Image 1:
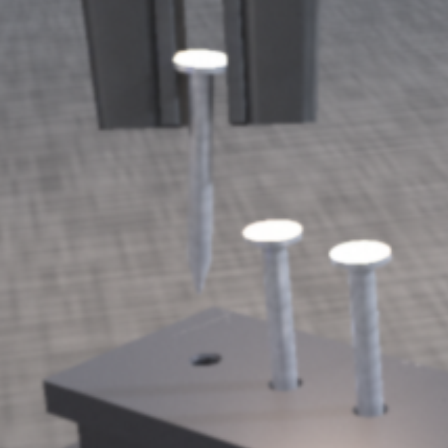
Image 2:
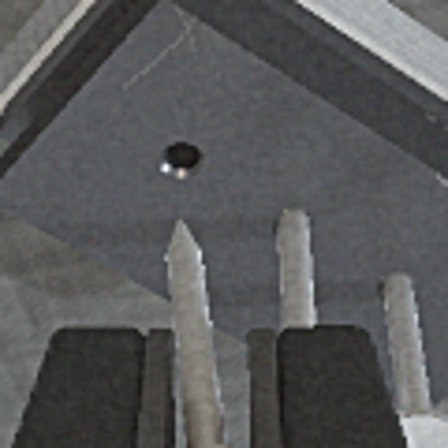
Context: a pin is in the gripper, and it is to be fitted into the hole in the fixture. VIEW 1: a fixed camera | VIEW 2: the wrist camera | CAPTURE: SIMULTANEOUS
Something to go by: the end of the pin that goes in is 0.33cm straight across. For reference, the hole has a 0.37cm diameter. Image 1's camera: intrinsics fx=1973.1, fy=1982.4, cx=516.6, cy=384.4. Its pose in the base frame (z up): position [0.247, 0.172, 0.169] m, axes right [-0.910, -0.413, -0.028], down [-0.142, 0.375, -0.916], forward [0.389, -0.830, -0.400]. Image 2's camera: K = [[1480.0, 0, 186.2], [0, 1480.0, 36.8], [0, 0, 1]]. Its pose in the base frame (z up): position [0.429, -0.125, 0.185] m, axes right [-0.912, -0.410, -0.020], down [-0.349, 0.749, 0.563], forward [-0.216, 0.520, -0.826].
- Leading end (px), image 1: (198, 293)
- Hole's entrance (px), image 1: (205, 359)
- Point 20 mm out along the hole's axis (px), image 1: (191, 220)
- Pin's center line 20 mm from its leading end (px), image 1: (200, 150)
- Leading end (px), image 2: (179, 220)
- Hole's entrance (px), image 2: (181, 160)
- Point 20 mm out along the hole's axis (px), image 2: (177, 295)
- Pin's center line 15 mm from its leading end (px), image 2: (192, 330)
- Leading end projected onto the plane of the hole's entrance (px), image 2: (181, 159)
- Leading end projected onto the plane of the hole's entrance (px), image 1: (205, 359)
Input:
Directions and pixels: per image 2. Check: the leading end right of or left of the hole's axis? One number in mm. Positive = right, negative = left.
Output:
0.0
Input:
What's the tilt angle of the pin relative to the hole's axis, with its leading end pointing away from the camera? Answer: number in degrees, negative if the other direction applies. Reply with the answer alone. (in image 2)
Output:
0
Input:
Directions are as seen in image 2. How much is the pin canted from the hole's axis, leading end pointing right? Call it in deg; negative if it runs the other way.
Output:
-6
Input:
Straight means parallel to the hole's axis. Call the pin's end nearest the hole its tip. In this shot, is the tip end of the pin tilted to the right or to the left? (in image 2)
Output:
It's tilted to the left.
